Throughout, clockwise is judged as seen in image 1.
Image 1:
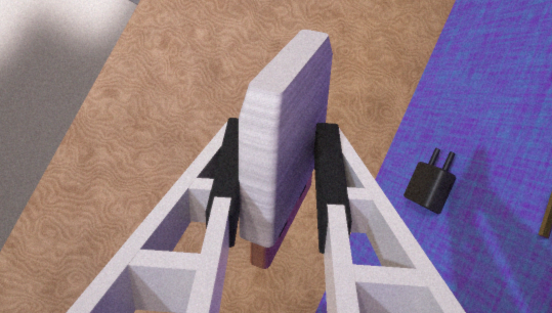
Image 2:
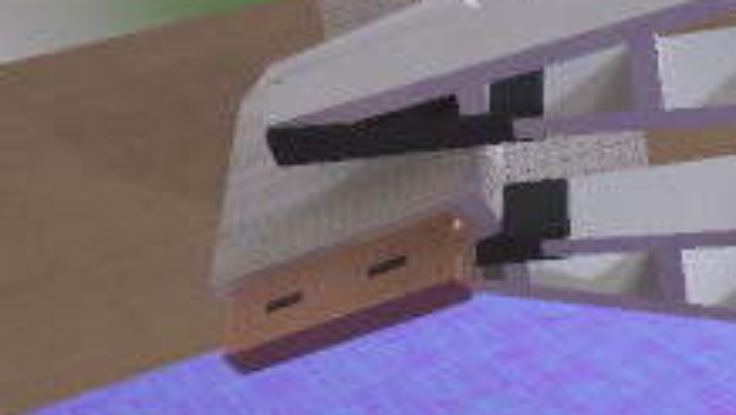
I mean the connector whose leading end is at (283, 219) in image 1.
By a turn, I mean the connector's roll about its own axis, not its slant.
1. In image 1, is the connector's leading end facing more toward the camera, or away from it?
away
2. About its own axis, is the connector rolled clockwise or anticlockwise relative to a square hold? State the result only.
clockwise
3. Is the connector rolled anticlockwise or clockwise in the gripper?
clockwise
